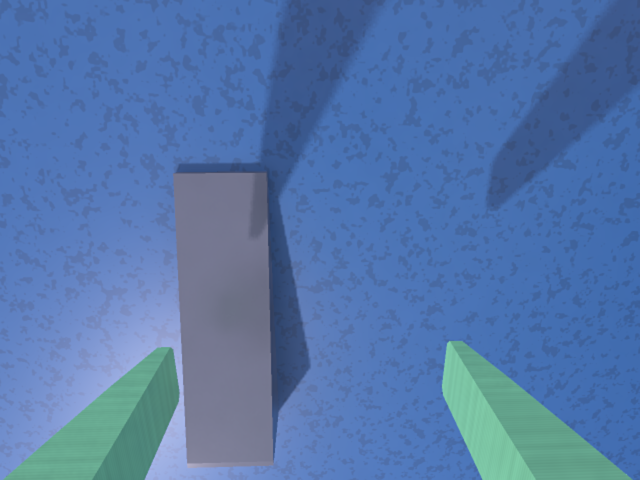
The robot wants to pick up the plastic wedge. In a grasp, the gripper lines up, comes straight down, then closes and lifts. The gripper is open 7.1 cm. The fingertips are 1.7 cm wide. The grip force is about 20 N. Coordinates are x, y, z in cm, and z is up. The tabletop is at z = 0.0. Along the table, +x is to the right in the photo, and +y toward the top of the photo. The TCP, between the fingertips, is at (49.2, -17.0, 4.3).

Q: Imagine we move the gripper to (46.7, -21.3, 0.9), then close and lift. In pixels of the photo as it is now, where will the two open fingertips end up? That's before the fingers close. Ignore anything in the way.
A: (152, 411) and (338, 406)

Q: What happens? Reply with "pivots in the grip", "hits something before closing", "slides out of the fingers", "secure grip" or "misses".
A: secure grip

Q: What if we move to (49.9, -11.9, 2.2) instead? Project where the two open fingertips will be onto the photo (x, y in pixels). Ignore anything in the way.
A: (201, 164) and (460, 161)
